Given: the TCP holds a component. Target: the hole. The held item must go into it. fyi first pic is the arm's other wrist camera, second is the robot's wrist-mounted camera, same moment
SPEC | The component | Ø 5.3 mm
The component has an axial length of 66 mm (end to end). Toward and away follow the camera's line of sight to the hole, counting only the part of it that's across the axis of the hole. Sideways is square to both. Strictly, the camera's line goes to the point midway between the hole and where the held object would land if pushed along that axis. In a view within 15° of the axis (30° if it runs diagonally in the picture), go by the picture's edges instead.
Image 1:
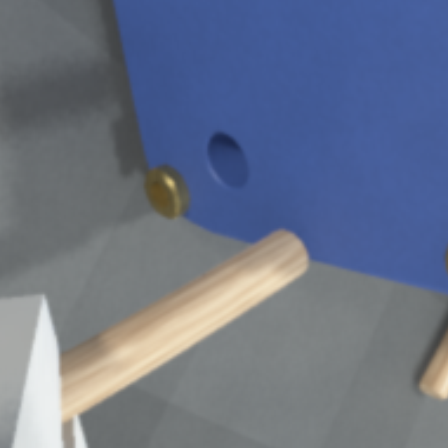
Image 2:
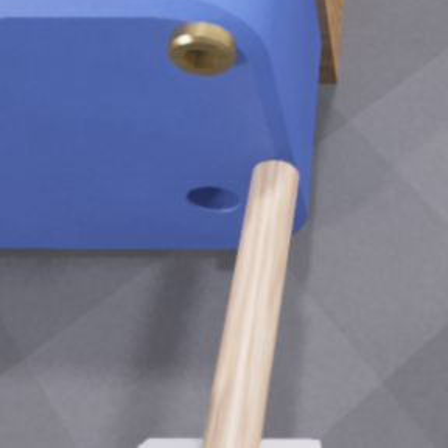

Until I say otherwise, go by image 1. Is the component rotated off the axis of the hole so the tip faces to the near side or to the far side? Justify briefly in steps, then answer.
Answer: Tip at [290, 251]
30 mm back along its center line: [69, 384]
If it were straight, that would be at [52, 382]
The difference has a component of 12.9 px to the near side
At about 4.51 px/mm, that's 12.9 / 4.51 = 2.9 mm
Its back end leans asin(2.9 / 30) = 6° that way, so its tip points to the far side
=> far side
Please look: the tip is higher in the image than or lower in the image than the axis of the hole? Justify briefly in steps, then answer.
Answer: Tip at [290, 251], hole at [225, 161]
Gap along the axis ≈ 0.4 mm
Pushed straight in, it lands at [293, 249]
Its miss has a component of 109.9 px toward the bottom of the picture
Scale that way ≈ 9.44 px/mm
Offset = 109.9 / 9.44 = 11.6 mm
=> lower
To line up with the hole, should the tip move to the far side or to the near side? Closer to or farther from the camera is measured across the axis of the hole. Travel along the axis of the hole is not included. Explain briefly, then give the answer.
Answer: Image 1: tip at [290, 251], hole at [225, 161]
Image 2: tip at [276, 170], hole at [214, 199]
Let g be the gap along the axis, d the offset away from image 1's camera, and s the offset downward in image 1
s ≈ 11.6 mm
In image 1 it looks -1.9 mm out along the axis: 0.81 g + 0.59 d - 0.04 s = -1.9
In image 2 it looks 6.5 mm across the axis (right is positive): 0.68 d + 0.73 s = 6.5
Solving: g = 0.3 mm, d = -2.9 mm
=> far side
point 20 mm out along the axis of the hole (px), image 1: [73, 232]
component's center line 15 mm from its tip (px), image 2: [256, 291]
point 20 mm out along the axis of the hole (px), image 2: [187, 366]
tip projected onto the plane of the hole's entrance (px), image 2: [276, 168]
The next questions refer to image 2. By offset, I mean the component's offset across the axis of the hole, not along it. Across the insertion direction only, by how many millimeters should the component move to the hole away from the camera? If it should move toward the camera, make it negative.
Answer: +9.8 mm
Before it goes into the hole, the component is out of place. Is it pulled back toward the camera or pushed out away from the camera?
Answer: Pulled back
